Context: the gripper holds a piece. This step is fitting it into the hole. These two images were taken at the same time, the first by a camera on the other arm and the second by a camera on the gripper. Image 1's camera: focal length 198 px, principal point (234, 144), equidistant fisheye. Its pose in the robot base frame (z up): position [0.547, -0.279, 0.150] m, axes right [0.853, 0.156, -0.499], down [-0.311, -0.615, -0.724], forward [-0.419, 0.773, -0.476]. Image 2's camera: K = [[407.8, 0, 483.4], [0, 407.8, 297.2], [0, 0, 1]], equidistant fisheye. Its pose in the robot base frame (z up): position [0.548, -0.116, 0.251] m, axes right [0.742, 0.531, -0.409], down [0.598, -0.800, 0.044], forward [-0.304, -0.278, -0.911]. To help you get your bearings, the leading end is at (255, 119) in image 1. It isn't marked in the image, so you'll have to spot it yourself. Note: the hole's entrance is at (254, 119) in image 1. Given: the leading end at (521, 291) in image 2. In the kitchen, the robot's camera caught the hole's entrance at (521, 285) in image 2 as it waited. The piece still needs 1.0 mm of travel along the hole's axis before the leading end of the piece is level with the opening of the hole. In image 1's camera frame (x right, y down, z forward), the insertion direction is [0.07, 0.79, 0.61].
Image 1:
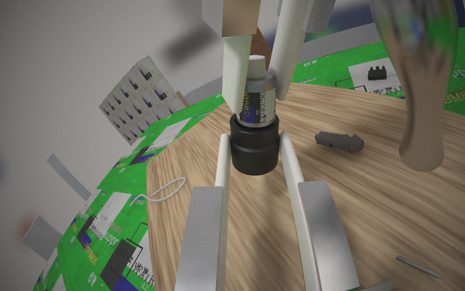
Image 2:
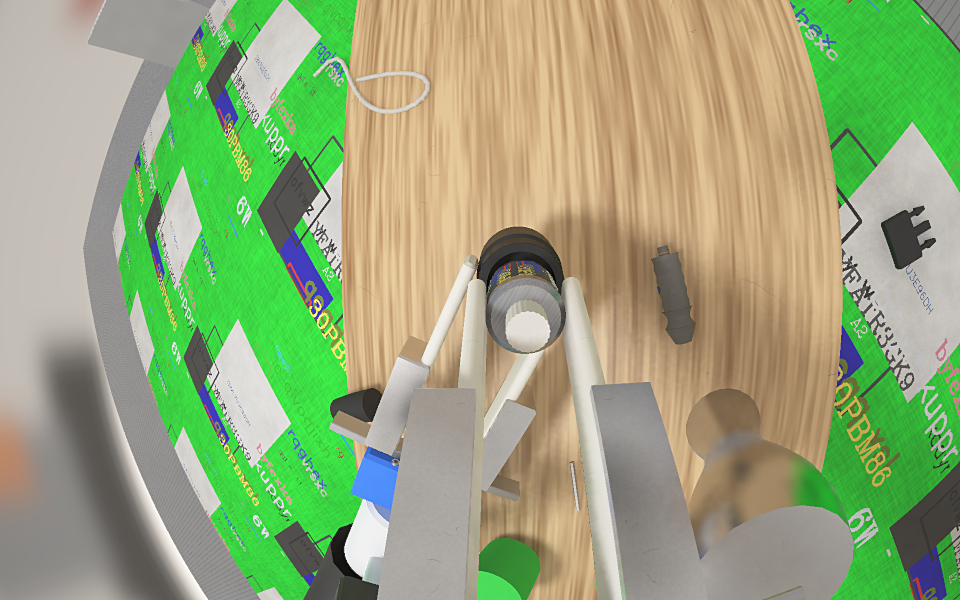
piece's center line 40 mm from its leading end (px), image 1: (254, 66)
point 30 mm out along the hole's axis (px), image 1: (253, 81)
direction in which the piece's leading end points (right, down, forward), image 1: [0.08, 0.79, 0.61]
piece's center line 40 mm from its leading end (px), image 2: (527, 325)
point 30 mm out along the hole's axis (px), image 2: (525, 308)
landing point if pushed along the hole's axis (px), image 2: (521, 290)
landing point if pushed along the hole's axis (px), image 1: (255, 120)

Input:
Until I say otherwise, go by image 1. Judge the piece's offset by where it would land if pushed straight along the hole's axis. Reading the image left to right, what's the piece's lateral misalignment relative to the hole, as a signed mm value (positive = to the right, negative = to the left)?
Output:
+1.1 mm

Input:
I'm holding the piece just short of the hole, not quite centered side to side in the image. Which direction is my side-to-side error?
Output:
Rightward.

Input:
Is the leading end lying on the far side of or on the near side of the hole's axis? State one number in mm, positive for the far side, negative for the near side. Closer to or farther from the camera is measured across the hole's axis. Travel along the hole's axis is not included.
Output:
-1.9

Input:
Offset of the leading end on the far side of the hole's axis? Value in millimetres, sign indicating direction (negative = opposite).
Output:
-1.9
